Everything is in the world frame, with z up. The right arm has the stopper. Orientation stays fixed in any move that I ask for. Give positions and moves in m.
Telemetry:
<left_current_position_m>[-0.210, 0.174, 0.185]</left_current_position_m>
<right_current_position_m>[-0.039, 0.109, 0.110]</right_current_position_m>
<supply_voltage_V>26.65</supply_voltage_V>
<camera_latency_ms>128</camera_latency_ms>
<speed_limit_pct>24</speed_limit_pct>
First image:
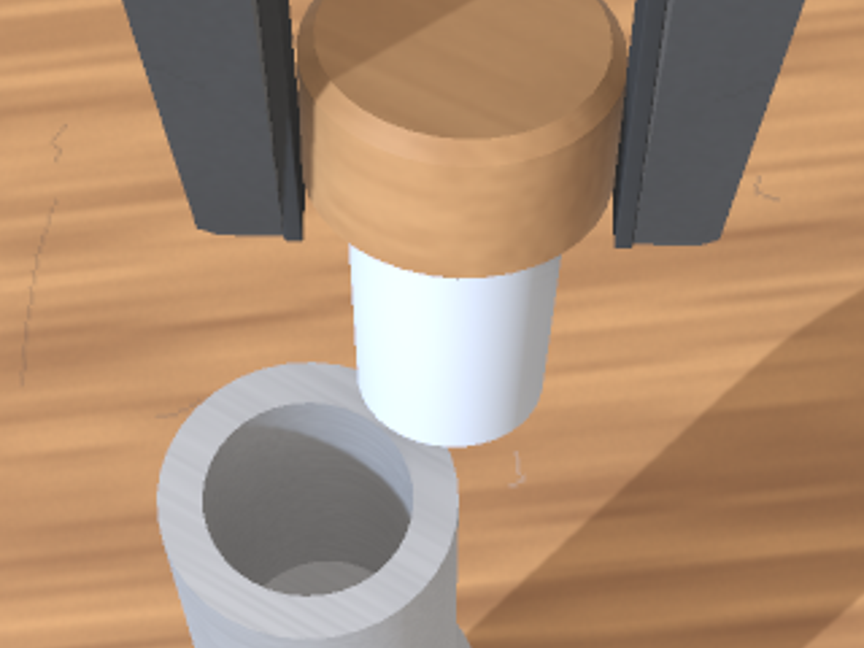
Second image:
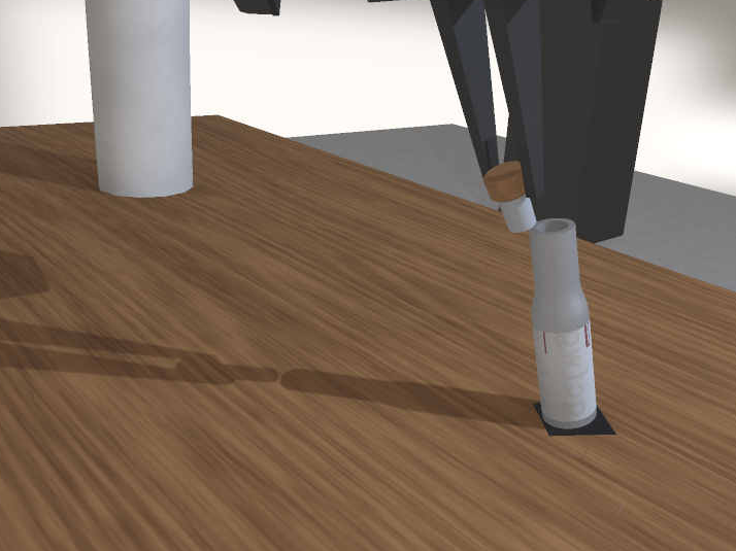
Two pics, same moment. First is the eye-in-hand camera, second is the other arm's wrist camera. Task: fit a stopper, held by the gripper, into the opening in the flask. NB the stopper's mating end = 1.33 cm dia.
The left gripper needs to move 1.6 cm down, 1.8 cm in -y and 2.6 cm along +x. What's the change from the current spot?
[0.026, -0.018, -0.016]
